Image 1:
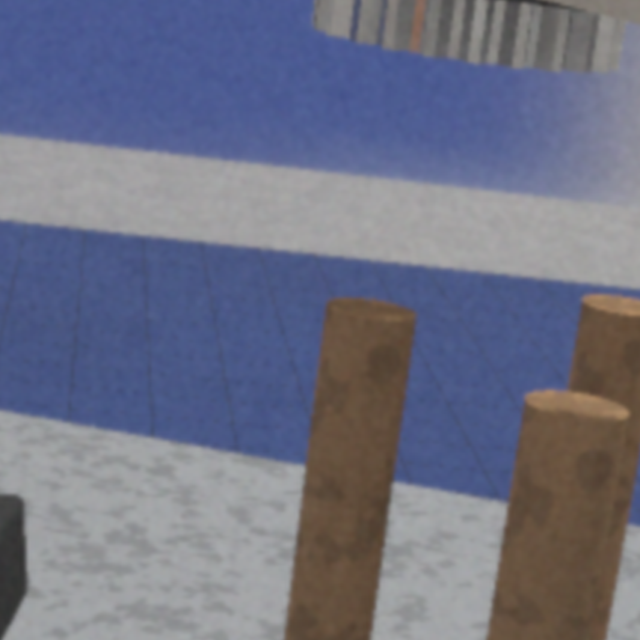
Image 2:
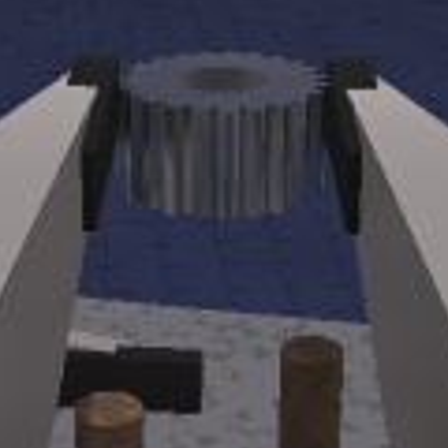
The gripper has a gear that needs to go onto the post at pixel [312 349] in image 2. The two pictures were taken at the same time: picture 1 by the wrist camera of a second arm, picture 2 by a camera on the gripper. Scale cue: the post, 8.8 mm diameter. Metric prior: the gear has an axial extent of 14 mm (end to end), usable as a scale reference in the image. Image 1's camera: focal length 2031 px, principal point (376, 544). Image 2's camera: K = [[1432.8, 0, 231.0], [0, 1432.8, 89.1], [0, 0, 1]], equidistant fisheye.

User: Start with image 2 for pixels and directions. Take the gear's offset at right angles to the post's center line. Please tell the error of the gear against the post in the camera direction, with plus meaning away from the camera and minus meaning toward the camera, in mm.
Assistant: -4.9 mm
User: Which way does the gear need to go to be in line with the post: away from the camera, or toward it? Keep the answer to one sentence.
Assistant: It needs to go away from the camera.
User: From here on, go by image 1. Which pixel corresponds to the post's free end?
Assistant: (371, 309)
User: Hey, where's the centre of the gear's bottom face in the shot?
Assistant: (465, 46)
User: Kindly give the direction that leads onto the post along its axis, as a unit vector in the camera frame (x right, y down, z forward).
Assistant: [-0.13, 0.94, 0.32]
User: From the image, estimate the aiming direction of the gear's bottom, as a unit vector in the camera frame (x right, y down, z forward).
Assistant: [-0.13, 0.94, 0.32]
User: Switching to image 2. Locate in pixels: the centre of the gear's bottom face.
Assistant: (222, 181)
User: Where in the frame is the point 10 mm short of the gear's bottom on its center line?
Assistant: (222, 106)
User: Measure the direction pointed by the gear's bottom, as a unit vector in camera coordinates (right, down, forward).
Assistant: [-0.01, 0.96, 0.29]
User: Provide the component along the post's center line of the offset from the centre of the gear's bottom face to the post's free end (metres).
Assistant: 0.0263
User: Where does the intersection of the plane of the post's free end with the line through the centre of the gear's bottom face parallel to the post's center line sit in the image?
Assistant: (220, 364)
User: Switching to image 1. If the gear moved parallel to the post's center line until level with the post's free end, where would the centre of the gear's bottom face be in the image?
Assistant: (422, 346)
